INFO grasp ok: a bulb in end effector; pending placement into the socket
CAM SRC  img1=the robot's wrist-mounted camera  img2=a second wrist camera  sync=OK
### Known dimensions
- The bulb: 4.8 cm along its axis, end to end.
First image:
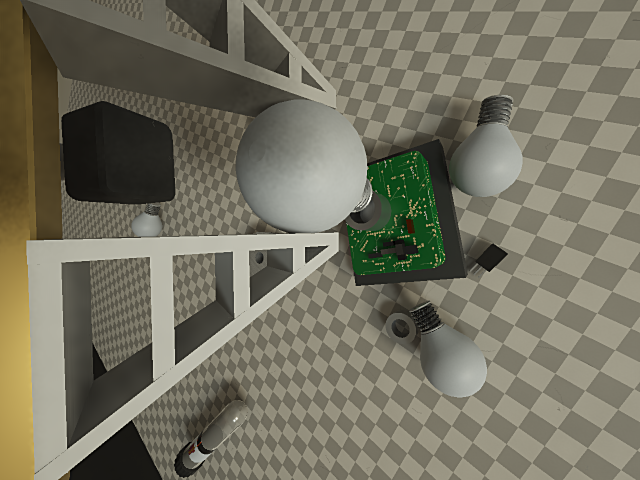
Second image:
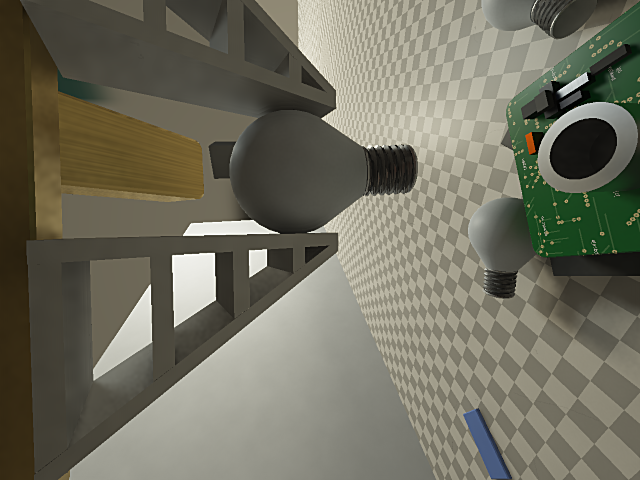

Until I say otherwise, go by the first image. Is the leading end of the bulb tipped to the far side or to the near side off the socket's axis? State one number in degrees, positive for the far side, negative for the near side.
2

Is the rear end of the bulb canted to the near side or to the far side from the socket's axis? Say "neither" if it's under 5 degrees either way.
neither

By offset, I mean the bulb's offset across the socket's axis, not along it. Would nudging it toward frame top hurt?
Yes

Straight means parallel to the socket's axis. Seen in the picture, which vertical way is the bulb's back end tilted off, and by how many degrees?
Up, 2°

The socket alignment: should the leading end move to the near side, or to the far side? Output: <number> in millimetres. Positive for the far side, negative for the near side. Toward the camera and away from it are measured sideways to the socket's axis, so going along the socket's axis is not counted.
14

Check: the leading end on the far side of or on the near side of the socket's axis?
near side
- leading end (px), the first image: [354, 193]
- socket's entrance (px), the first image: [361, 209]
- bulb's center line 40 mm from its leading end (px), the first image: [283, 162]
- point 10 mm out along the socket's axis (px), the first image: [352, 207]
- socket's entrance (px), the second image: [579, 149]
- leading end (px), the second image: [407, 169]
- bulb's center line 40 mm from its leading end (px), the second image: [263, 176]
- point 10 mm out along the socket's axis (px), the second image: [546, 150]
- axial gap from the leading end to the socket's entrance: 39 mm
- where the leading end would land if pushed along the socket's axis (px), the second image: [524, 166]
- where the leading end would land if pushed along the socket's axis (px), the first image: [390, 206]

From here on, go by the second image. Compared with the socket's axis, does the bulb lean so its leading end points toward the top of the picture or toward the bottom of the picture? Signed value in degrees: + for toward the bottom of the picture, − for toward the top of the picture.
-2

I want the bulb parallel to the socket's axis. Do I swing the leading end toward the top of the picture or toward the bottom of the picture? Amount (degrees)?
down, 2 degrees
